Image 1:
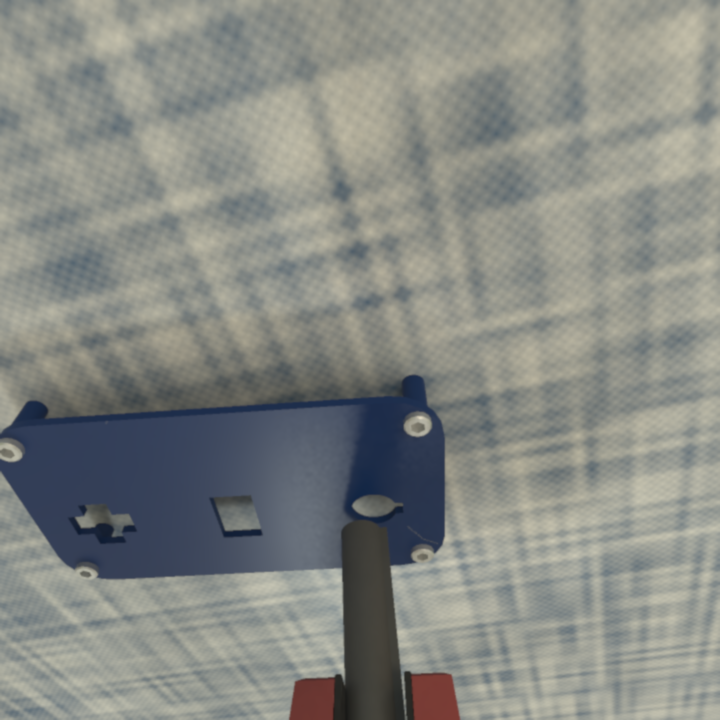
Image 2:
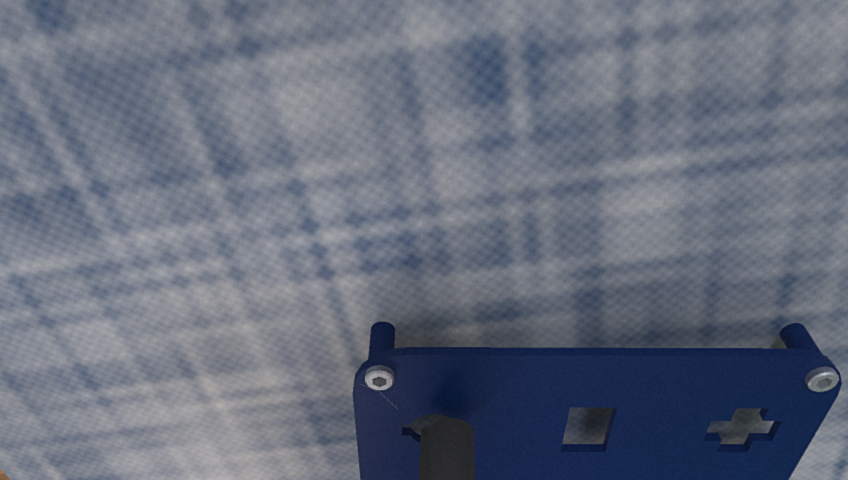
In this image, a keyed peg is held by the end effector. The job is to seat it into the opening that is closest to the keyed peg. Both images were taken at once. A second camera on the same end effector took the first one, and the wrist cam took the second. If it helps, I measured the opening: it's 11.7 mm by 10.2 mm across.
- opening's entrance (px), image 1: (374, 509)
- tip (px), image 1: (360, 532)
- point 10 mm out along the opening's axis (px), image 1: (375, 547)
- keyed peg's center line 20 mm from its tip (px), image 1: (365, 617)
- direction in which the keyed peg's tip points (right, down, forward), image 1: [-0.05, -0.60, 0.80]
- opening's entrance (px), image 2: (433, 430)
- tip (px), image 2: (451, 432)
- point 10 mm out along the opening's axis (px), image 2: (434, 473)
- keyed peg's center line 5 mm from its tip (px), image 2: (450, 454)
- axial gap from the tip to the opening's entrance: 3.3 mm
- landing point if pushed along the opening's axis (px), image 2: (450, 418)
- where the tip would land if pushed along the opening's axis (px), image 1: (360, 520)
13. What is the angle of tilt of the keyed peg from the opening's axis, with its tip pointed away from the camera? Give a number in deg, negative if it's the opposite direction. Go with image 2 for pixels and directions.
0
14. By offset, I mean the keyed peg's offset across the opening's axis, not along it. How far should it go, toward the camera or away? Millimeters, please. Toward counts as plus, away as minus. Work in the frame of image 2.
-3.5 mm
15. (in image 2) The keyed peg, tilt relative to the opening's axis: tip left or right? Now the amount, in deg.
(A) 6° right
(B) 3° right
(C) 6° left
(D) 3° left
B
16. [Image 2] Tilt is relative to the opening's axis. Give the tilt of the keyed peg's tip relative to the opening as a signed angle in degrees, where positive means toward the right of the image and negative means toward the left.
+3°
